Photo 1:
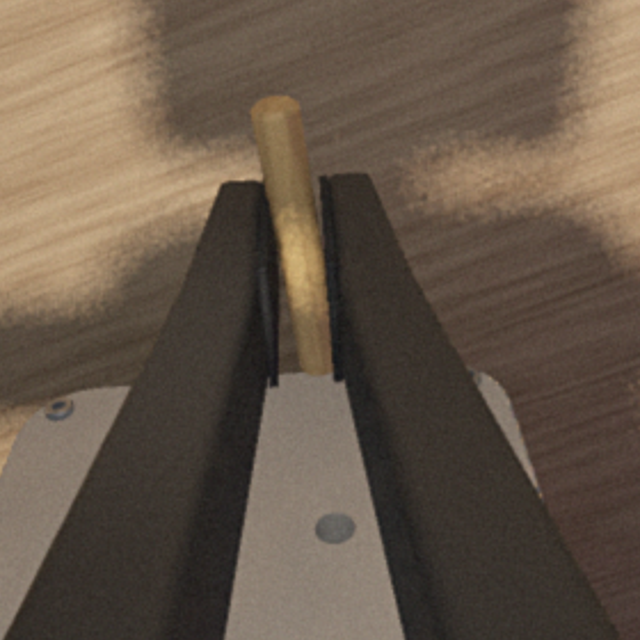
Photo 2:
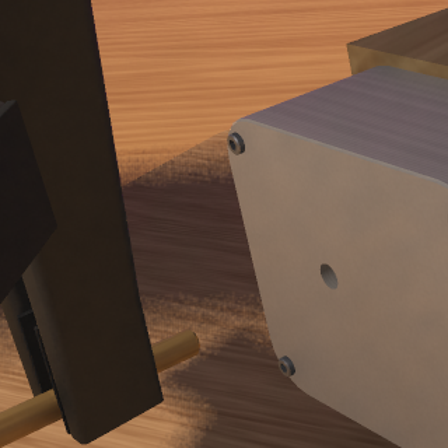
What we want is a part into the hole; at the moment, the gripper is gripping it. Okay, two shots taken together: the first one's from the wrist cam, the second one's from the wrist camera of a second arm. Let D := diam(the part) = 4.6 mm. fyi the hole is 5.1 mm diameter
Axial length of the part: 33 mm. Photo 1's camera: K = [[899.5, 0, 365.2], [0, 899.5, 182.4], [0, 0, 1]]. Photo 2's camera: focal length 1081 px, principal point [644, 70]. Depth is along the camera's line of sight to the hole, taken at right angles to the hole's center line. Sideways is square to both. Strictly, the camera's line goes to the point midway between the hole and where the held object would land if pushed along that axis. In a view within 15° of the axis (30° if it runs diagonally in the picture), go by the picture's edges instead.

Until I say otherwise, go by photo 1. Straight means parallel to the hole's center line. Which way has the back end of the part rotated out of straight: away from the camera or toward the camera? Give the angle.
Toward the camera, 6°
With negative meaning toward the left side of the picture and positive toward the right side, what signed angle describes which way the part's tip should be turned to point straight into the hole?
-4°
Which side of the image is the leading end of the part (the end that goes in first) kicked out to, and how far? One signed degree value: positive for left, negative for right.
-4°
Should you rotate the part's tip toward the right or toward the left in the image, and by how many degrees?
Toward the left, 4°
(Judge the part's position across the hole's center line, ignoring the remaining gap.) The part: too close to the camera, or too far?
Too close
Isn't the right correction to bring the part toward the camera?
No
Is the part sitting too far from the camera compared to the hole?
No
